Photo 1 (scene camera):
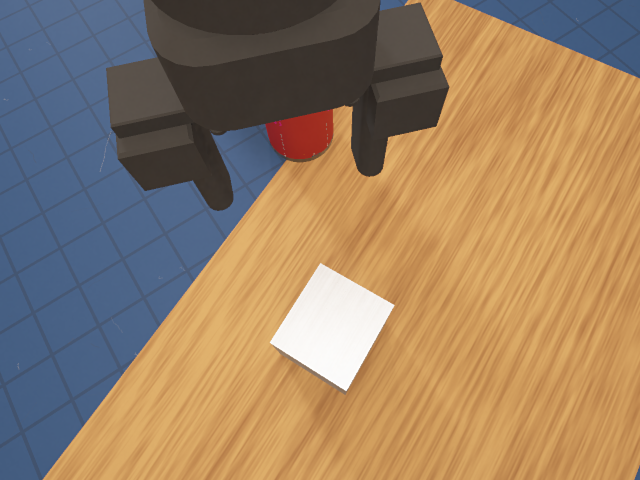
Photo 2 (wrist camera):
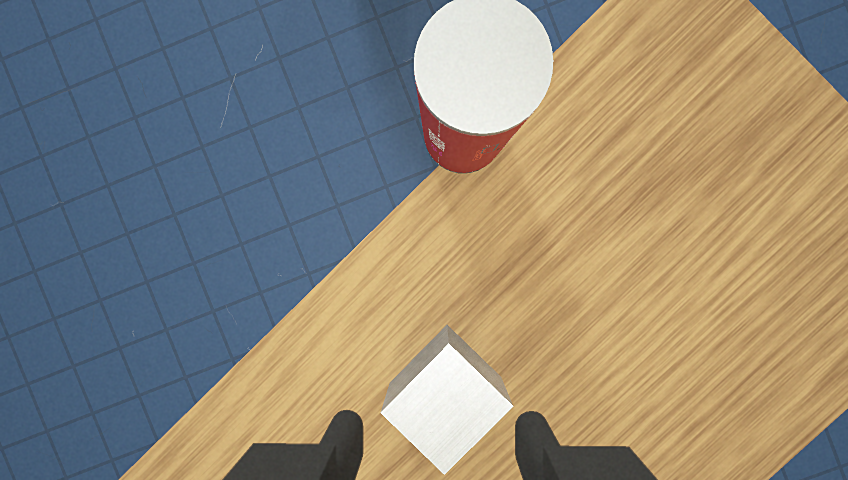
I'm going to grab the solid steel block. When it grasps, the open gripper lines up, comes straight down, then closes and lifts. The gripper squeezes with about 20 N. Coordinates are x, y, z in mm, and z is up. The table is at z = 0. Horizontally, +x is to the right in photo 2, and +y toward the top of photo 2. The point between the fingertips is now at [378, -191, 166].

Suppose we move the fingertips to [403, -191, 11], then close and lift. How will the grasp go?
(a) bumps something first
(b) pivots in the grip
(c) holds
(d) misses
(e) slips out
a

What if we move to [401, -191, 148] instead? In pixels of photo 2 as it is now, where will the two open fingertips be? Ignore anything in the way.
[434, 413] and [568, 414]

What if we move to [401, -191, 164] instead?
[435, 434] and [584, 436]

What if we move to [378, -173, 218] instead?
[322, 465] and [557, 467]

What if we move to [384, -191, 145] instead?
[388, 410] and [519, 411]
